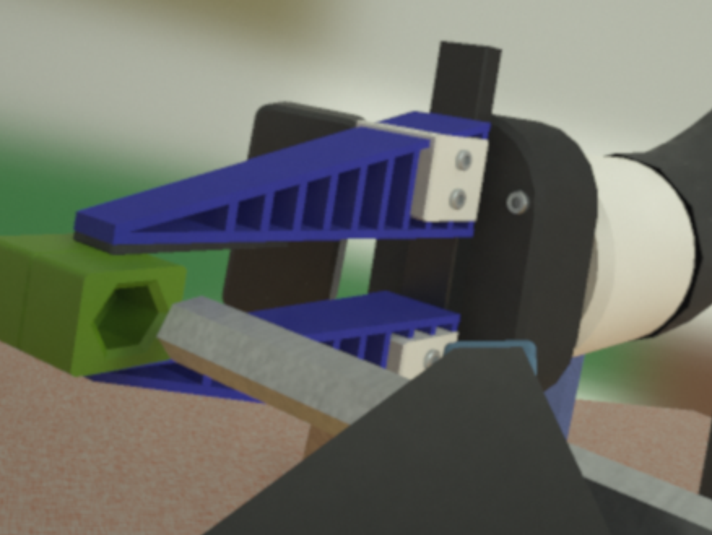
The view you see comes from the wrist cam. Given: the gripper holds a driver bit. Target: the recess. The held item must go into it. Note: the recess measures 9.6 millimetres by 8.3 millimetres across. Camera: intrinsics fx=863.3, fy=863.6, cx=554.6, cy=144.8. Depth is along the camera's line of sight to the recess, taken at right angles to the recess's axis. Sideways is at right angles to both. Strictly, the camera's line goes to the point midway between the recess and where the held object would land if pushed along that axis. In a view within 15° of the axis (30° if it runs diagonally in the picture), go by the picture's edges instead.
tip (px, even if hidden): (184, 326)
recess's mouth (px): (131, 318)
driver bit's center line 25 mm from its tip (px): (321, 385)
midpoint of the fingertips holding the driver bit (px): (494, 420)
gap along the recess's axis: 8.3 mm
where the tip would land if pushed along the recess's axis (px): (144, 310)
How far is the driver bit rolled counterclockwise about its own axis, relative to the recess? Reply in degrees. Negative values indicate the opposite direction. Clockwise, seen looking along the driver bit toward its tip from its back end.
+9
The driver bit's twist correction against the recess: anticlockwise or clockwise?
The twist correction is clockwise.
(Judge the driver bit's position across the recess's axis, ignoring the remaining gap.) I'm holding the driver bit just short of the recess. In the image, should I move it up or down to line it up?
down
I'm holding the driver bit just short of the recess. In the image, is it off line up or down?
up
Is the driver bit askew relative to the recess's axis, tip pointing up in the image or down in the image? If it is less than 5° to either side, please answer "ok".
ok
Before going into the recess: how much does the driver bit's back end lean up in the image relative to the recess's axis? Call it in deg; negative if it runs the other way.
-1
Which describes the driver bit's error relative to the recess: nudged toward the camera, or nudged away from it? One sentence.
It's nudged away from the camera.
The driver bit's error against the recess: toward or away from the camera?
Away
